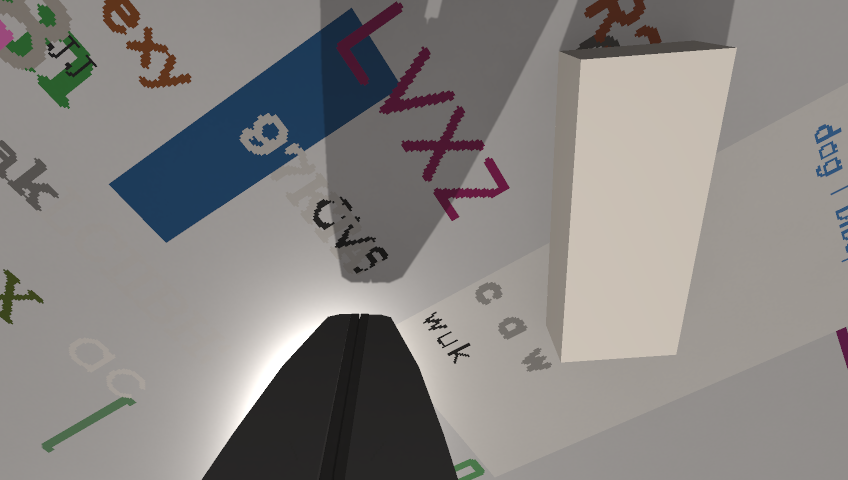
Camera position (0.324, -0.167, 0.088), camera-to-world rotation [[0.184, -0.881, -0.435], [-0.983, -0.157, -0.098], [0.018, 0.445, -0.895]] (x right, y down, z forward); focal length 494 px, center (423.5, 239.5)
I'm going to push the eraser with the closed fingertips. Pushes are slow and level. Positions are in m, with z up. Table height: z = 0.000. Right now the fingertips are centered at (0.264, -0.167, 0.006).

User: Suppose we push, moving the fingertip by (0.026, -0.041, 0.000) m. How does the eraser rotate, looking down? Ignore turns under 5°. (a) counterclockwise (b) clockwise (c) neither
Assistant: a

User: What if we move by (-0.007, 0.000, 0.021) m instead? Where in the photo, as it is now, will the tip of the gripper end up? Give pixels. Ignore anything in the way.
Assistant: (343, 426)

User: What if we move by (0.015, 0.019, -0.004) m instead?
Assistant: (271, 229)
